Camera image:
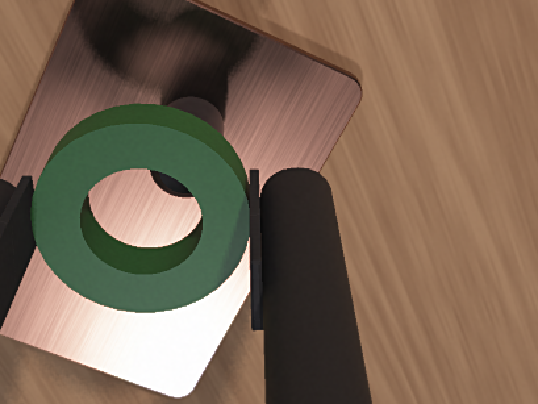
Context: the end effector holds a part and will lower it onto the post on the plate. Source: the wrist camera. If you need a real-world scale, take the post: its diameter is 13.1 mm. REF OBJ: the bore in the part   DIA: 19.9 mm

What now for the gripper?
Shift the part 0.006 m to the right and 0.003 m toward the viewer. Then guide it straight on.
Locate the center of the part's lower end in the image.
x=147, y=198
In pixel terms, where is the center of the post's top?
x=184, y=171
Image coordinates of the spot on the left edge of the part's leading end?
x=43, y=180
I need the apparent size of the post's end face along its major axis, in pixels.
51 px
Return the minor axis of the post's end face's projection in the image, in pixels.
45 px
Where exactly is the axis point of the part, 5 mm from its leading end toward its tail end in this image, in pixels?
x=143, y=212
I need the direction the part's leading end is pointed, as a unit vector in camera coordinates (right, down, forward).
[-0.04, -0.40, 0.91]
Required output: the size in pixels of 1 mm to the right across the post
5.6
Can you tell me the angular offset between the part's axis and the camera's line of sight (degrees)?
29°
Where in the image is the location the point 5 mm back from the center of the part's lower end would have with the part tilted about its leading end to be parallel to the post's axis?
x=143, y=212
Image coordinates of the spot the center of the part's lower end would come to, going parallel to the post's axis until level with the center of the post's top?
x=151, y=180
